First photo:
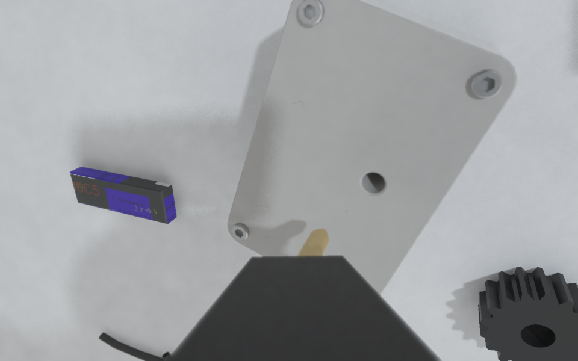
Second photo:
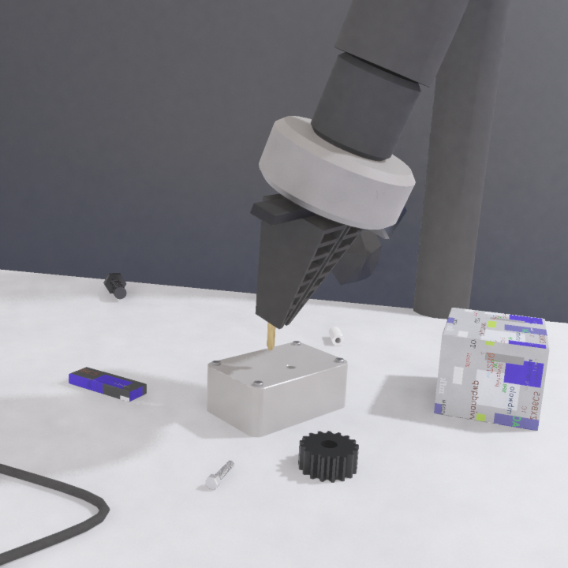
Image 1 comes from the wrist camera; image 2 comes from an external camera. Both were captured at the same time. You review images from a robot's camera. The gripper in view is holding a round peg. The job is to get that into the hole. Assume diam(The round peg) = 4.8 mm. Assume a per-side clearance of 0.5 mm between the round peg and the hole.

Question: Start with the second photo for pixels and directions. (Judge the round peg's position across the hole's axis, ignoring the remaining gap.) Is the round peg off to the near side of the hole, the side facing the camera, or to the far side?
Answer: near

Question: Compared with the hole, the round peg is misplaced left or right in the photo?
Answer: Left
